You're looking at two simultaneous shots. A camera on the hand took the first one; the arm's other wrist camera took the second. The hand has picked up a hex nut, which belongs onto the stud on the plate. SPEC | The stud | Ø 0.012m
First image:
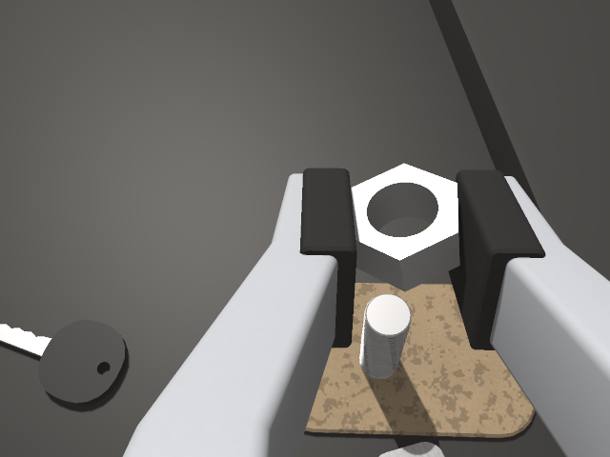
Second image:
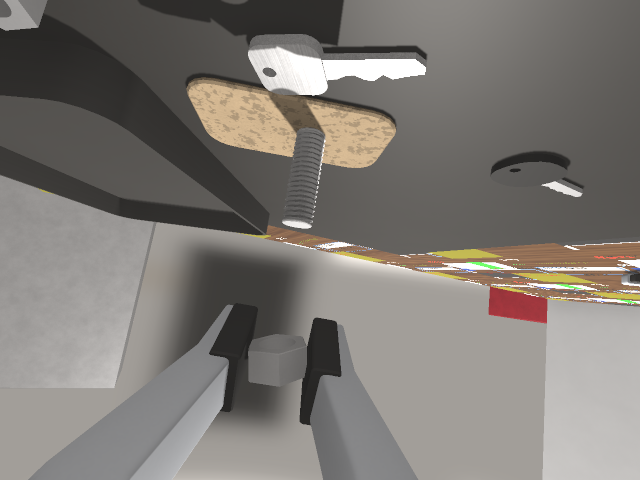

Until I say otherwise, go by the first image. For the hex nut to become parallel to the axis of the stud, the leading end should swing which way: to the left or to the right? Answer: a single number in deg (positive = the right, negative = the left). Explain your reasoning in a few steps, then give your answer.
Leading end at (407, 243)
10 mm back along its center line: (402, 209)
If it were straight, that would be at (413, 215)
The difference has a component of 11.9 px to the left
At about 5.73 px/mm, that's 11.9 / 5.73 = 2.1 mm
Its tail end leans asin(2.1 / 10) = 12° that way, so its leading end points to the right
Answer: -12
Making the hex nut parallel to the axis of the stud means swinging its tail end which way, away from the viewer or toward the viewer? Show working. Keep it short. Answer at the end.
Leading end at (407, 243)
10 mm back along its center line: (402, 209)
If it were straight, that would be at (413, 215)
The difference has a component of 4.8 px away from the viewer
At about 4.81 px/mm, that's 4.8 / 4.81 = 1.0 mm
Its tail end leans asin(1.0 / 10) = 6° that way, so its leading end points toward the viewer
Answer: toward
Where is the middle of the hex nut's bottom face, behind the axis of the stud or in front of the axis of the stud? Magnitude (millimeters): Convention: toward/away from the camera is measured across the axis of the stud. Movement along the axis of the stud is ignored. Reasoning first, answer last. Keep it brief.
The first image: leading end at (407, 243), stud at (388, 314)
The second image: leading end at (277, 342), stud at (296, 224)
Let g be the gap along the axis, d the offset away from the first image's camera, and s the offset to the right in the first image
s ≈ 0.8 mm
In the first image it looks 13.9 mm out along the axis: 0.38 g + 0.92 d - 0.01 s = 13.9
In the second image it looks 41.5 mm out along the axis: 0.98 g + 0.19 d - 0.04 s = 41.5
Solving: g = 42.9 mm, d = -2.6 mm
Answer: in front, 2.6 mm
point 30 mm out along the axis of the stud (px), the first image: (399, 260)
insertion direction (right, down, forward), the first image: [0.04, 0.50, 0.87]
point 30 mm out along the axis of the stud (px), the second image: (283, 305)
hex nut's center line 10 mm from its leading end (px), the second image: (277, 371)
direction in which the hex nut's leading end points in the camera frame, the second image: [-0.02, -1.00, 0.00]
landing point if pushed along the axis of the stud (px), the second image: (296, 223)
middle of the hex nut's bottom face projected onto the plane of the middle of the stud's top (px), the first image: (389, 325)
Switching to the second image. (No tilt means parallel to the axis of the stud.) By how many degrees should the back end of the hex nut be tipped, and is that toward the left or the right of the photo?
10°, toward the left.
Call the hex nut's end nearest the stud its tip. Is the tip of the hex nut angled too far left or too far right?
Too far left
